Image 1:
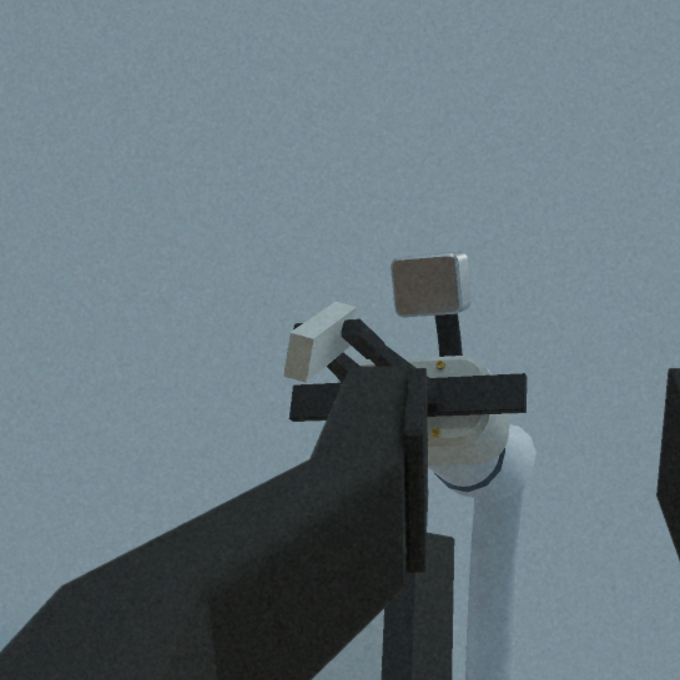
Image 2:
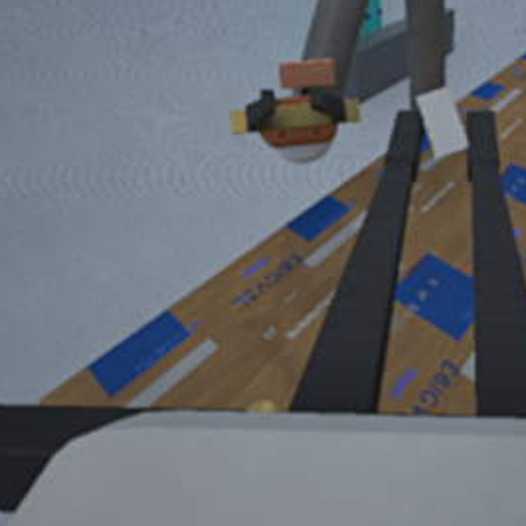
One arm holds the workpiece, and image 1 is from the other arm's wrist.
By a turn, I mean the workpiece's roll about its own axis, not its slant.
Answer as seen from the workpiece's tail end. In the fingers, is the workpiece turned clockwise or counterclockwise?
Counterclockwise
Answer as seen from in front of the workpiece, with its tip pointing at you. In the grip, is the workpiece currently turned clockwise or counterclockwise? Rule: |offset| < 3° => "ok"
Clockwise
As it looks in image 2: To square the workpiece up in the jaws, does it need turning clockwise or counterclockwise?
Clockwise
